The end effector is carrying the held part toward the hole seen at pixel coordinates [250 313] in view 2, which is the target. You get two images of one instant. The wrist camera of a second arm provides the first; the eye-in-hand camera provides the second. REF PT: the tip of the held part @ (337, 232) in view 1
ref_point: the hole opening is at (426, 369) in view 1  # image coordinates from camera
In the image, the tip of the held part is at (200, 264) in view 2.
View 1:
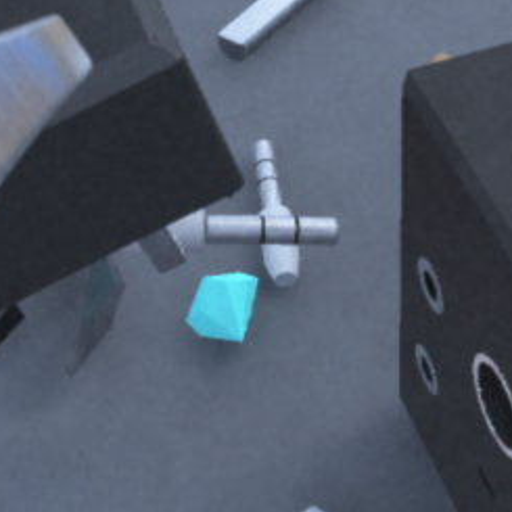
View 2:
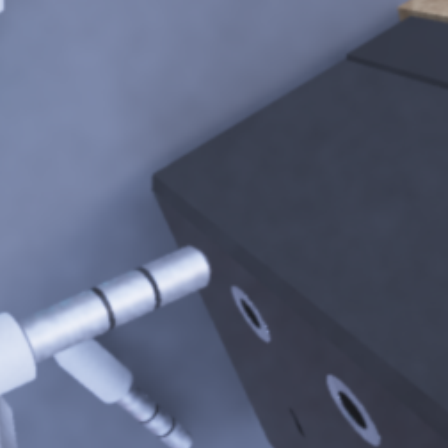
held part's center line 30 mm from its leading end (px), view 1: (202, 229)
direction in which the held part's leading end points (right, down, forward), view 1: [0.97, -0.01, 0.23]
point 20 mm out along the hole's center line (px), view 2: (155, 367)
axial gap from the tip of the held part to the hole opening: 9.1 mm
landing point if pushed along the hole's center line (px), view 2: (256, 231)
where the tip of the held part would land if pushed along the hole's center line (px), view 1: (375, 219)

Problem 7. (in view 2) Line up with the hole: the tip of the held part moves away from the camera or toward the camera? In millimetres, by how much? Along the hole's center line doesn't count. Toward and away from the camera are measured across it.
away, 33.8 mm

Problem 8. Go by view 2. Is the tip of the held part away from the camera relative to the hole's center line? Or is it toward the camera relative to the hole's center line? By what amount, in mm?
toward, 33.8 mm

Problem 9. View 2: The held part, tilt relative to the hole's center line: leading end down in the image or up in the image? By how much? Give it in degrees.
down, 5°

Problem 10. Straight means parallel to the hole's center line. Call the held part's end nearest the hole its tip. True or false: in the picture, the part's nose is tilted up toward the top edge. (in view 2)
False

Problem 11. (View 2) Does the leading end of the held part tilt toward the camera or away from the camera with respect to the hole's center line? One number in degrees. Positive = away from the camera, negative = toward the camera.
+19

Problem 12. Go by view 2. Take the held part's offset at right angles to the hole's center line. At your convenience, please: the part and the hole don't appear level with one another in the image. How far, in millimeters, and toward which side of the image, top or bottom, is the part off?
Toward the top, 10.9 mm

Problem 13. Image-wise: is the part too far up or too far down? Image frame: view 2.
Too far up

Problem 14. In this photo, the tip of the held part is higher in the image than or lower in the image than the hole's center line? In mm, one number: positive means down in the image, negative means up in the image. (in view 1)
-35.5
